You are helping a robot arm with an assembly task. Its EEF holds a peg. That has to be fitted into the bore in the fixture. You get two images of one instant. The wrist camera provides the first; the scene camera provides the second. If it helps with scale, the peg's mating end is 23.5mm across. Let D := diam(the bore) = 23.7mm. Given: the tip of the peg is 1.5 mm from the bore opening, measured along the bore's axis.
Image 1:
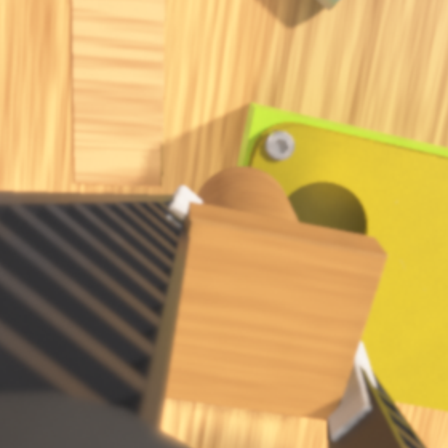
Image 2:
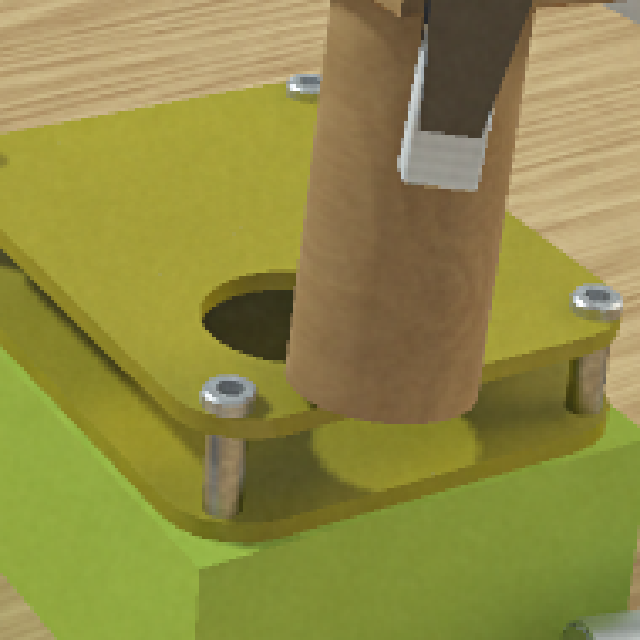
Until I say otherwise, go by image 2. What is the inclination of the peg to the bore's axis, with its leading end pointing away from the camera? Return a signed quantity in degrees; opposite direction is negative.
-6

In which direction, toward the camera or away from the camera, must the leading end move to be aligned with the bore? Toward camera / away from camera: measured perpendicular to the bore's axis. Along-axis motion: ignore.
Away

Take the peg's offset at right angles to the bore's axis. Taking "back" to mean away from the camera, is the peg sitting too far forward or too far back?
too far forward

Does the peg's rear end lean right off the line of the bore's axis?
Yes

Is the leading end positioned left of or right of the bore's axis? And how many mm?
Right, 12 mm
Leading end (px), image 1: [241, 213]
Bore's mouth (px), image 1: [321, 229]
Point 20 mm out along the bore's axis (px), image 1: [333, 249]
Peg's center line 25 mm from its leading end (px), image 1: [249, 249]
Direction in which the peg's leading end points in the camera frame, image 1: [-0.10, -0.38, 0.92]
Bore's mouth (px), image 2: [293, 316]
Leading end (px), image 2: [381, 381]
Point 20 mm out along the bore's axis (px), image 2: [304, 174]
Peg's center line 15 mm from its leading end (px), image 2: [397, 266]
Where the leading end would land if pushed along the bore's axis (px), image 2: [380, 392]
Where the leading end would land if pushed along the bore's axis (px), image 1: [241, 212]

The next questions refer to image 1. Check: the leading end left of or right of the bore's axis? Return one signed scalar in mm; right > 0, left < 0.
-20

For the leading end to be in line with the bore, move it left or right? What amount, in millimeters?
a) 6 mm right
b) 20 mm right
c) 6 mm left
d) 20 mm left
b

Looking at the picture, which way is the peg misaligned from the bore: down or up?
Up

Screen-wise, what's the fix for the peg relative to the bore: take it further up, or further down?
Take it further down on the screen.
